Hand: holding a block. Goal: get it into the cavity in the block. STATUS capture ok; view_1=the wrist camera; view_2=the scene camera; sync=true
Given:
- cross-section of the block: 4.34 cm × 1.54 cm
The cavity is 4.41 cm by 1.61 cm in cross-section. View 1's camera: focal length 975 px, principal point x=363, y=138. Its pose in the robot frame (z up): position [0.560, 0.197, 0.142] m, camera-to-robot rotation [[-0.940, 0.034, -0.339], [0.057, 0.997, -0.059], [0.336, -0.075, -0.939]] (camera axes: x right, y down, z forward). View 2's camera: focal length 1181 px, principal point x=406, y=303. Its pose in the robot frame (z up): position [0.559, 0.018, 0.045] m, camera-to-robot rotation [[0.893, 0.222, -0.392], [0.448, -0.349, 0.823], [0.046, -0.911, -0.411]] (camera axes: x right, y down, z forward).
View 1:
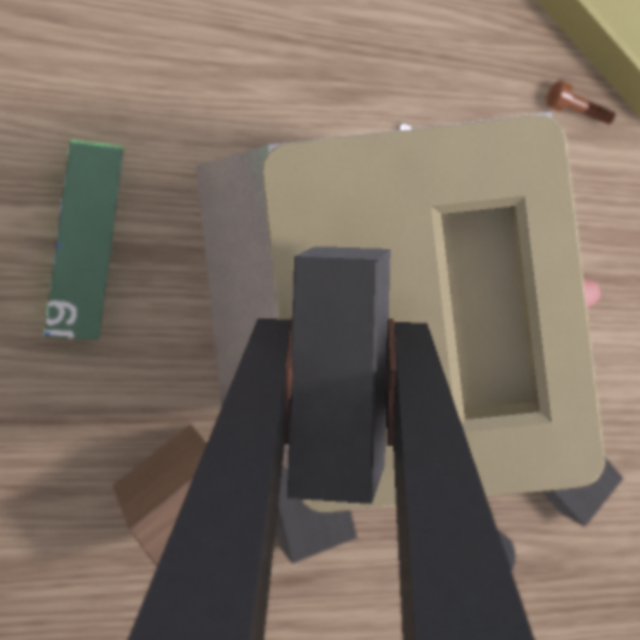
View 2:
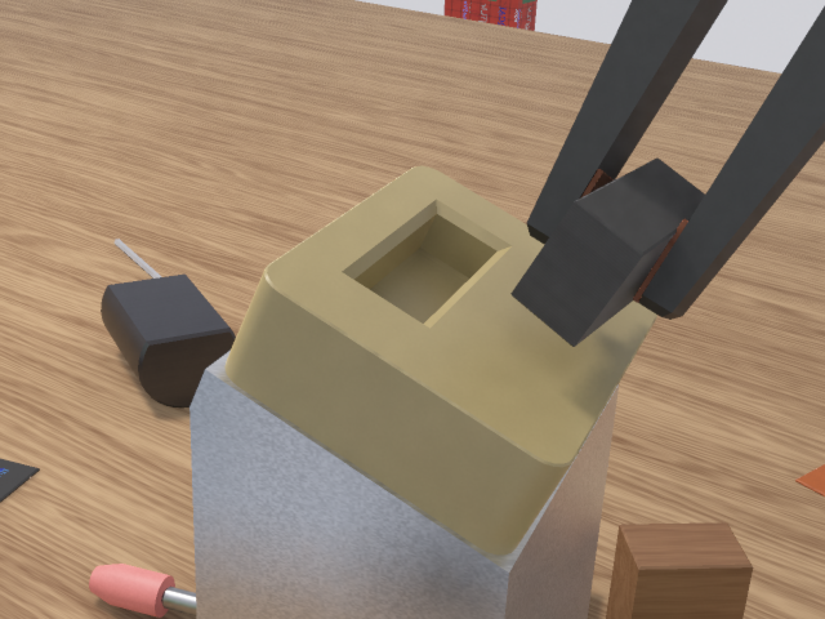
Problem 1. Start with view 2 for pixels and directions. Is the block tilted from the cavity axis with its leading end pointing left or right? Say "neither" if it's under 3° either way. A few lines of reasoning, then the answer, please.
Leading end at x=585, y=290
20 mm back along its center line: x=641, y=214
If it were straight, that would be at x=634, y=209
The difference has a component of 8.5 px right
At about 5.28 px/mm, that's 8.5 / 5.28 = 1.6 mm
Its tail end leans asin(1.6 / 20) = 5° that way, so its leading end points left
Answer: left
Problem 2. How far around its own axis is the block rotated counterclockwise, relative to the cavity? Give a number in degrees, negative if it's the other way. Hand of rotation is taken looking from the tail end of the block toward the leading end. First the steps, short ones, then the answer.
Across its leading end, its midline runs from x=558, y=267 to x=613, y=313
Matched to the cavity, that would run from x=556, y=269 to x=615, y=311
So it's rolled about 8° clockwise
Answer: -8
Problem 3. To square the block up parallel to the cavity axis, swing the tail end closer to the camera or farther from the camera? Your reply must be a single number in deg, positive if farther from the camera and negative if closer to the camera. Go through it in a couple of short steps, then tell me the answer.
Leading end at x=585, y=290
20 mm back along its center line: x=641, y=214
If it were straight, that would be at x=634, y=209
The difference has a component of 0.5 px closer to the camera
At about 1.97 px/mm, that's 0.5 / 1.97 = 0.3 mm
Its tail end leans asin(0.3 / 20) = 1° that way, so its leading end points farther from the camera
Answer: 1
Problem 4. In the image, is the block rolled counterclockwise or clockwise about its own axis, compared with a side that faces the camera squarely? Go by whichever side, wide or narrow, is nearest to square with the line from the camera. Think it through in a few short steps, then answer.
Across its leading end, its midline runs from x=558, y=267 to x=613, y=313
Square to the camera, that would run from x=556, y=269 to x=615, y=311
So it's rolled about 8° clockwise
Answer: clockwise
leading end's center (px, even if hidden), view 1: x=350, y=354
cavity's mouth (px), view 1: x=491, y=313
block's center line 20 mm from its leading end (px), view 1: x=335, y=376
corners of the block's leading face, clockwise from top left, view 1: x=317, y=248, x=388, y=251, x=382, y=462, x=311, y=458
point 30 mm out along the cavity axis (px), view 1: x=505, y=337
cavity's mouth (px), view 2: x=433, y=257
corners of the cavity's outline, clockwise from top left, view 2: x=354, y=273, x=440, y=206, x=501, y=244, x=425, y=318
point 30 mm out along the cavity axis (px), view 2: x=495, y=135
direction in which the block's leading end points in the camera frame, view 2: [-0.45, 0.72, 0.52]
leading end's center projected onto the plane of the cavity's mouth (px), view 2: x=562, y=328
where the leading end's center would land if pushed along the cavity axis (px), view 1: x=352, y=345
